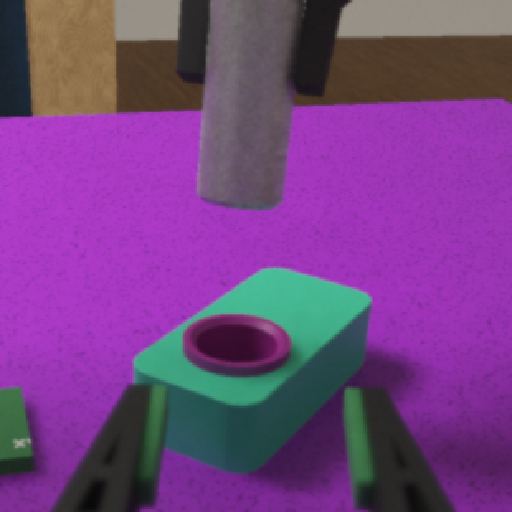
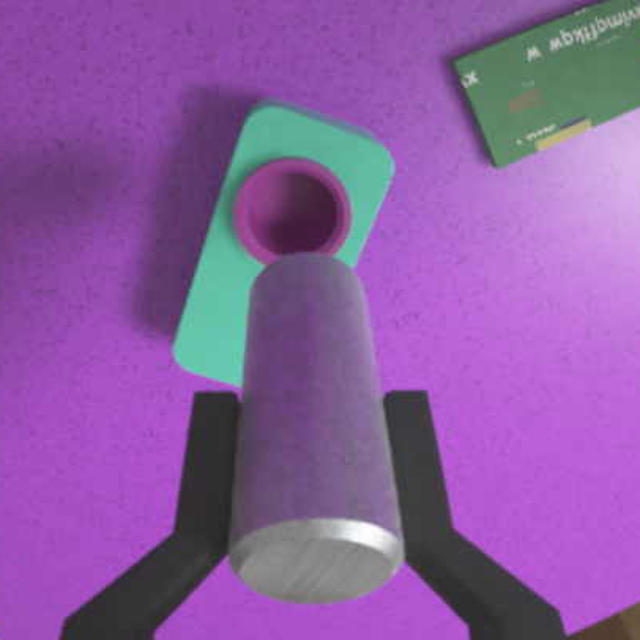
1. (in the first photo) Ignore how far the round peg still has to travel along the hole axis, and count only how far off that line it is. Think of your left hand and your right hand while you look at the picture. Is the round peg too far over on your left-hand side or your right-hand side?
It's too far over on the left-hand side.
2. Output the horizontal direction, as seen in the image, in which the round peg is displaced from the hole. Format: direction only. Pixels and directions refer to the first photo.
left
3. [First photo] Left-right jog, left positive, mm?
-2 mm
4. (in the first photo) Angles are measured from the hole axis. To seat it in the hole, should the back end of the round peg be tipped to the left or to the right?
left
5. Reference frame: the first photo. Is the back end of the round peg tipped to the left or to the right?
right
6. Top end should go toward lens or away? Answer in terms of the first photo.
toward
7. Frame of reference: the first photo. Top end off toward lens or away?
away
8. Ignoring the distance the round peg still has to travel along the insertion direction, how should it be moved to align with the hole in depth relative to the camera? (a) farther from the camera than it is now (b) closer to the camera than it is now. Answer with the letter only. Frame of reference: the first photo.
b
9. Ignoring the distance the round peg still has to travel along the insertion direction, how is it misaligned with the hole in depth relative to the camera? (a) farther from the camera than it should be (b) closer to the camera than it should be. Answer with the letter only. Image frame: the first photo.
a
